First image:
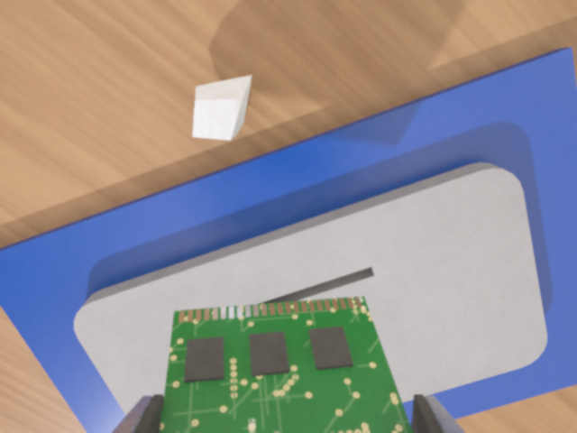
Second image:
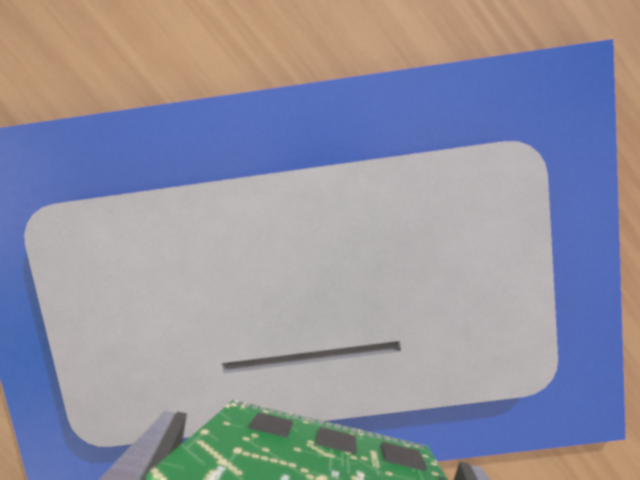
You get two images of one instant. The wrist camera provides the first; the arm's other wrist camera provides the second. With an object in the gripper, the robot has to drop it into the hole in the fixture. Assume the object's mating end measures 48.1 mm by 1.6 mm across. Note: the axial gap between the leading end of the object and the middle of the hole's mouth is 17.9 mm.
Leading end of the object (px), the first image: (271, 304)
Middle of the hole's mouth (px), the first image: (293, 296)
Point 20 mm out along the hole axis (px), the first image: (297, 337)
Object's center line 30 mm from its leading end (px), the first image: (285, 419)
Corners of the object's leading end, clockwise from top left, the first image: (176, 309), (361, 295), (361, 299), (176, 314)
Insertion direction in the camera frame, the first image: [-0.03, -0.34, 0.94]
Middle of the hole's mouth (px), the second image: (310, 357)
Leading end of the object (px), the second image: (328, 425)
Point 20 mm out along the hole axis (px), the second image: (308, 392)
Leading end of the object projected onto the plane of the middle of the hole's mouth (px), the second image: (327, 389)
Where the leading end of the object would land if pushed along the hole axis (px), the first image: (271, 272)

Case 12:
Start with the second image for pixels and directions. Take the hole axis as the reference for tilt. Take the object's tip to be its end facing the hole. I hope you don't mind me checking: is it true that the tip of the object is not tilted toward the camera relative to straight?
Yes

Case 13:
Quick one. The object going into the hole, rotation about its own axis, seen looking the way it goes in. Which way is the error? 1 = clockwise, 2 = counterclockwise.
1

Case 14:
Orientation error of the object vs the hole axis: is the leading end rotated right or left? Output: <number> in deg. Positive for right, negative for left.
2.6

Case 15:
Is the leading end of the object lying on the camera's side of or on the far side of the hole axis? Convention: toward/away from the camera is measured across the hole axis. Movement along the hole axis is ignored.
Far side

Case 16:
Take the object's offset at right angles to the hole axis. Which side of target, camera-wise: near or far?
Far.

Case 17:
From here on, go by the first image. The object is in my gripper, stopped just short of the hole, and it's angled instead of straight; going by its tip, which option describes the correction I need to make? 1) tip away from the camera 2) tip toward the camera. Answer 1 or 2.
1
